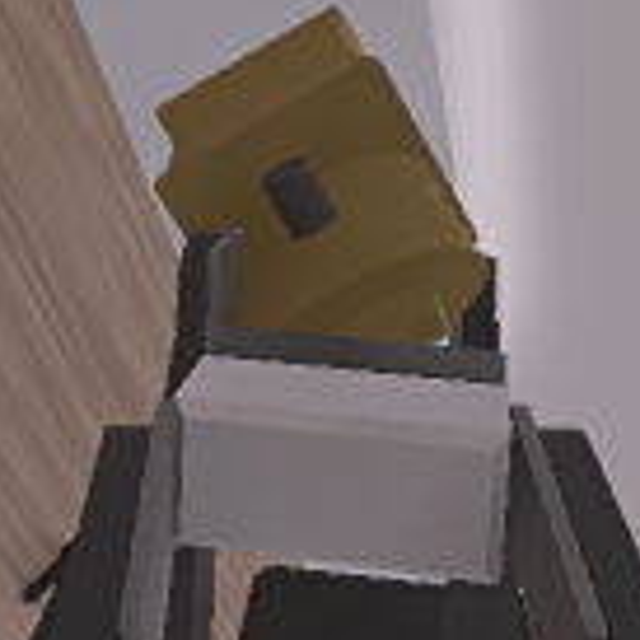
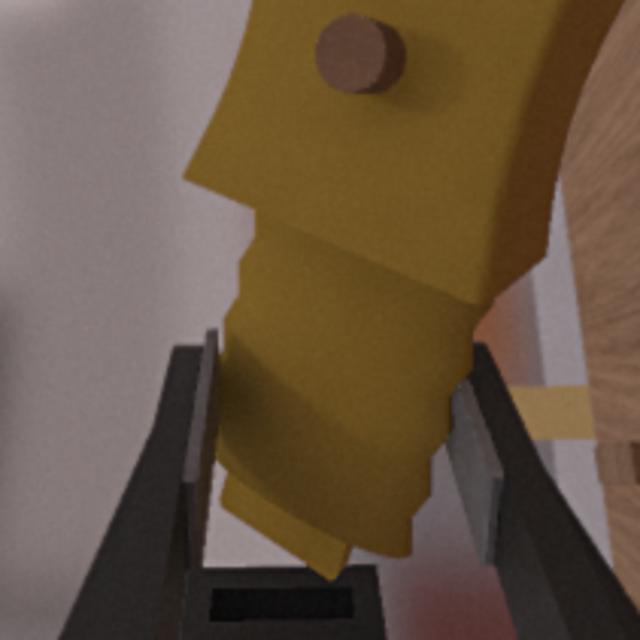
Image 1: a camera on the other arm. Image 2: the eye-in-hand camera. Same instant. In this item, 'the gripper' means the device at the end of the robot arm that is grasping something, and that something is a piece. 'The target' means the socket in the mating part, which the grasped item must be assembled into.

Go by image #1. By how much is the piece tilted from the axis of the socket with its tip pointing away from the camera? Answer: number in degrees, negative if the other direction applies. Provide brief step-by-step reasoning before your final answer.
Tip at (373, 361)
50 mm back along its center line: (319, 211)
If it were straight, that would be at (402, 262)
The difference has a component of 28.7 px toward the camera
At about 6.09 px/mm, that's 28.7 / 6.09 = 4.7 mm
Its rear end leans asin(4.7 / 50) = 5° that way, so its tip points away from the camera
Answer: 5

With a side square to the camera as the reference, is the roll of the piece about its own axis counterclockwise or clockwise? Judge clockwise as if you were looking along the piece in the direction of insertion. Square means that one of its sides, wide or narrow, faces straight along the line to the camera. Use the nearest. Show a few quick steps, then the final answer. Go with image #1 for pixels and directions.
Across its tip, its midline runs from (304, 400) to (443, 322)
Square to the camera, that would run from (298, 389) to (448, 334)
So it's rolled about 10° clockwise
Answer: clockwise

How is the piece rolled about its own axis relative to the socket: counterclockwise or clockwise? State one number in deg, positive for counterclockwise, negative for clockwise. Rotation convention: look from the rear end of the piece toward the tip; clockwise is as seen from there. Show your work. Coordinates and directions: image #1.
Across its tip, its midline runs from (304, 400) to (443, 322)
Matched to the socket, that would run from (293, 362) to (451, 360)
So it's rolled about 32° clockwise
Answer: -32

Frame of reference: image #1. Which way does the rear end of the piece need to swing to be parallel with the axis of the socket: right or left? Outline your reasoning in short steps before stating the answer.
Tip at (373, 361)
50 mm back along its center line: (319, 211)
If it were straight, that would be at (402, 262)
The difference has a component of 93.5 px left
At about 6.26 px/mm, that's 93.5 / 6.26 = 14.9 mm
Its rear end leans asin(14.9 / 50) = 17° that way, so its tip points right
Answer: right

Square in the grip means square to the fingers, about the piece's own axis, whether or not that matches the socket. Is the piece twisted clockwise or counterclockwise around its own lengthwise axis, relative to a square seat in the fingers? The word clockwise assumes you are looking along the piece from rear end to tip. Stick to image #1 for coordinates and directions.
clockwise

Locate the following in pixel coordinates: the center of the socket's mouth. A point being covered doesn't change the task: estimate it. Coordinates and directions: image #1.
(360, 399)

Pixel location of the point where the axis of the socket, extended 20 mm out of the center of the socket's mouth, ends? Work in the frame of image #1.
(377, 343)

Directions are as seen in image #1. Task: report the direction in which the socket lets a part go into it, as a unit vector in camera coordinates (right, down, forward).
[-0.17, 0.10, -0.98]

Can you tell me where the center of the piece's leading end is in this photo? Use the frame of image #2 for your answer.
(280, 536)

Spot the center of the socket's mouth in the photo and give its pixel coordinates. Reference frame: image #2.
(282, 603)

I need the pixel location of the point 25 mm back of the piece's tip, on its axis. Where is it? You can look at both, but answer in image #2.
(327, 378)

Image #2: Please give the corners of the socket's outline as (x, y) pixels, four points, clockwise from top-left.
(211, 589), (352, 586), (355, 619), (208, 621)

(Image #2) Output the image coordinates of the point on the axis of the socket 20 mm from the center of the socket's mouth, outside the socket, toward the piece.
(281, 496)

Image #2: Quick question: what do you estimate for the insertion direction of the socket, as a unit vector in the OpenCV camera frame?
[0.01, 0.95, 0.31]

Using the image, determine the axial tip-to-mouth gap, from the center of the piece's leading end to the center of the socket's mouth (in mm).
12.8

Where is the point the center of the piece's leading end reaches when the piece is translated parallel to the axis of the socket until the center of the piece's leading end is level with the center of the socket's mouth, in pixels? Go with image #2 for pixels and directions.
(281, 603)

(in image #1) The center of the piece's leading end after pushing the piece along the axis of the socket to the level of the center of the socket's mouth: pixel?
(362, 399)
